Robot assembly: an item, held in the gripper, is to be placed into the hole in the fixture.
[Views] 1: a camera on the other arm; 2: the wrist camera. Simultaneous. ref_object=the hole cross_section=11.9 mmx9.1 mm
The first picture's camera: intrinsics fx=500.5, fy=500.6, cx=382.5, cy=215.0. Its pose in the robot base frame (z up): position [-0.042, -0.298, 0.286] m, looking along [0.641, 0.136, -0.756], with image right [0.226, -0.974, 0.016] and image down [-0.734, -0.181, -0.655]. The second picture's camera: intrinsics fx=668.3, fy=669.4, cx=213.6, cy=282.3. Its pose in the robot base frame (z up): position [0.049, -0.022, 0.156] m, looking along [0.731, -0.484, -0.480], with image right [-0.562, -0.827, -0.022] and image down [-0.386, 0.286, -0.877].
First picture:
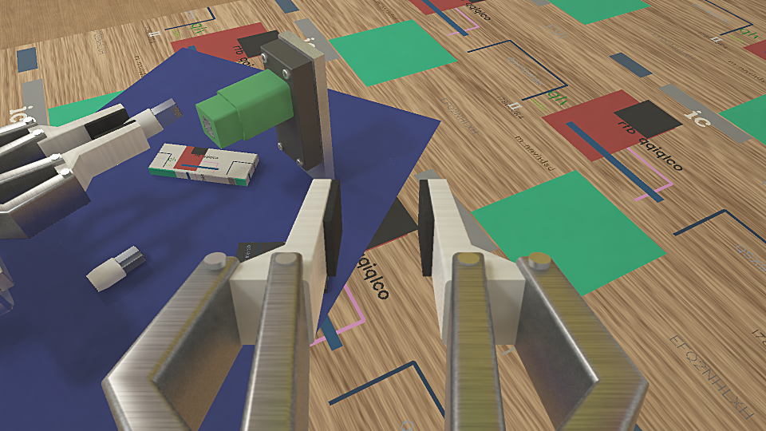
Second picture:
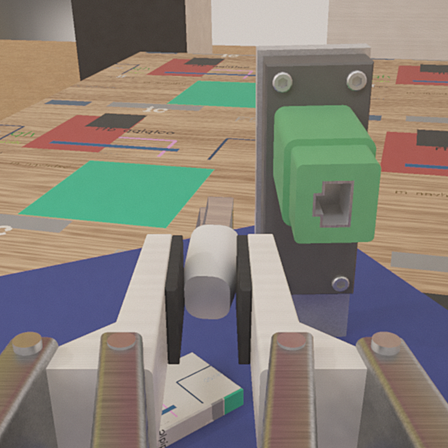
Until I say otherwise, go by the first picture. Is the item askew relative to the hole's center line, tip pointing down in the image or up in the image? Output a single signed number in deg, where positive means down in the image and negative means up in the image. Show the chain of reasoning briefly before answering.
Tip at [178, 107]
20 mm back along its center line: [149, 123]
If it were straight, that would be at [148, 120]
The difference has a component of 2.7 px down in the image
At about 1.71 px/mm, that's 2.7 / 1.71 = 1.6 mm
Its tail end leans asin(1.6 / 20) = 5° that way, so its tip points up in the image
Answer: -5

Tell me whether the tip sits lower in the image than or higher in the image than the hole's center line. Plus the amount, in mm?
18.2 mm higher

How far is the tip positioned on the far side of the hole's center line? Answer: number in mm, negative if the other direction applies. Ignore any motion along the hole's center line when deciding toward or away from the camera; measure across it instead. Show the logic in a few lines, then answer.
The first picture: tip at [178, 107], hole at [208, 127]
The second picture: tip at [221, 215], hole at [336, 204]
Let g be the gap along the axis, d the offset away from the first picture's camera, and s the offset downward in the first picture
s ≈ -18.2 mm
In the first picture it looks 10.7 mm out along the axis: 0.96 g + 0.26 d + 0.01 s = 10.7
In the second picture it looks -28.8 mm across the axis (right is positive): -0.97 d + 0.22 s = -28.8
Solving: g = 4.4 mm, d = 25.6 mm
Answer: 25.6

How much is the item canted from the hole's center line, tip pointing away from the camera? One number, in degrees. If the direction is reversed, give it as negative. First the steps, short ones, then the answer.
If it were straight, the item would be seen about 77° from end-on
It's seen about 87° from end-on
Its tail end leans 87 - 77 = 10° farther from the camera, so its tip points closer to the camera
Answer: -10
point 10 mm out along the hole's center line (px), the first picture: [193, 134]
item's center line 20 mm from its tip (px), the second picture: [213, 260]
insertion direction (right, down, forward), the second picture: [0.01, -0.48, 0.88]
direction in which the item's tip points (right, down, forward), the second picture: [0.10, -0.62, 0.78]
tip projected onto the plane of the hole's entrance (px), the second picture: [220, 209]
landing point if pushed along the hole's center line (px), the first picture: [184, 104]
